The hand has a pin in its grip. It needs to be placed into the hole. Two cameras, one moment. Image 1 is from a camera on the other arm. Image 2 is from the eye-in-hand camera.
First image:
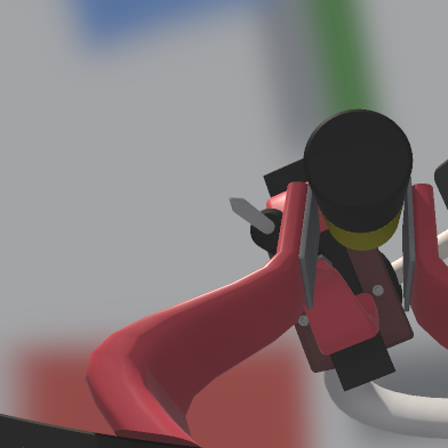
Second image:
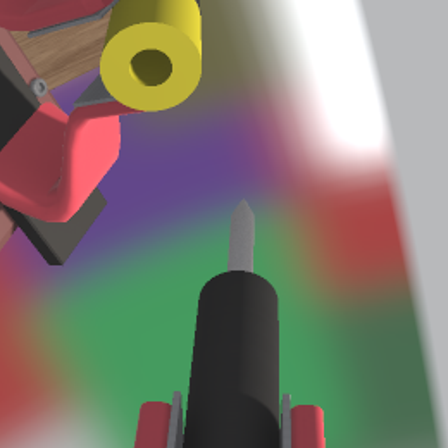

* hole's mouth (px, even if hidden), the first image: [362, 213]
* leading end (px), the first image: [230, 198]
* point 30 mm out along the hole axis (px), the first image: [364, 236]
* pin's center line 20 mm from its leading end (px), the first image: [257, 219]
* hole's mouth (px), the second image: [150, 67]
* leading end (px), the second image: [243, 200]
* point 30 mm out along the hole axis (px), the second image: [142, 161]
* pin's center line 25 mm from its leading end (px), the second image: [239, 277]
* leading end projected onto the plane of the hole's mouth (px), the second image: [243, 196]
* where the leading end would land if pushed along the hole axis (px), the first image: [229, 197]
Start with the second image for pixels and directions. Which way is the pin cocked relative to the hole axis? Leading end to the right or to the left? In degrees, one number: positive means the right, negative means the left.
5
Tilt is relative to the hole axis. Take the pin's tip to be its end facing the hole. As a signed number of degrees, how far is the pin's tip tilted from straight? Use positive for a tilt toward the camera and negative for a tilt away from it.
-5°
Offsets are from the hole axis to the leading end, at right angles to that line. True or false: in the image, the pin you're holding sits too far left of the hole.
False
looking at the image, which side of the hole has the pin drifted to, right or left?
right
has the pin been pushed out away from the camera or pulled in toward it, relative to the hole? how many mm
pushed out away from the camera, 27.3 mm
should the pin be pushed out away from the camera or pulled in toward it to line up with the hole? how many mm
pulled in toward the camera, 27.3 mm
